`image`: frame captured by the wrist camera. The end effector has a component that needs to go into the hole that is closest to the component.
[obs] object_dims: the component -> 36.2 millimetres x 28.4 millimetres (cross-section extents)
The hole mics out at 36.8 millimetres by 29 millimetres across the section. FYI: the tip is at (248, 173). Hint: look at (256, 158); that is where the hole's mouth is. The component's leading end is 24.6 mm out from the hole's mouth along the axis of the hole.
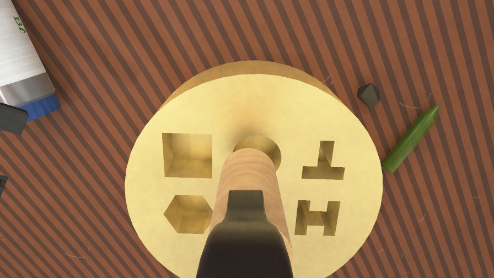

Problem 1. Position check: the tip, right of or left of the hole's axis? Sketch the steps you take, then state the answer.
Tip at (248, 173), hole at (256, 158)
Gap along the axis ≈ 24.6 mm
Pushed straight in, it lands at (248, 157)
Its miss has a component of 8.3 px left
Scale that way ≈ 1.36 px/mm
Offset = 8.3 / 1.36 = 6.1 mm
Answer: Left
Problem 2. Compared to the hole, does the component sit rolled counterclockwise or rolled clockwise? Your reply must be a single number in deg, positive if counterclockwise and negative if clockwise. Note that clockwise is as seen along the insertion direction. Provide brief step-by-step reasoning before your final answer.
Across its tip, its midline runs from (221, 175) to (275, 171)
Matched to the hole, that would run from (221, 172) to (275, 174)
So it's rolled about 6° counterclockwise
Answer: 6
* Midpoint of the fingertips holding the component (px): (245, 230)
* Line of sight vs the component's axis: 22 degrees
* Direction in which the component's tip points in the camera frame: [0.00, -0.28, 0.96]
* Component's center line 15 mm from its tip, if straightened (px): (248, 185)
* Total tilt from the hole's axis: 6 degrees
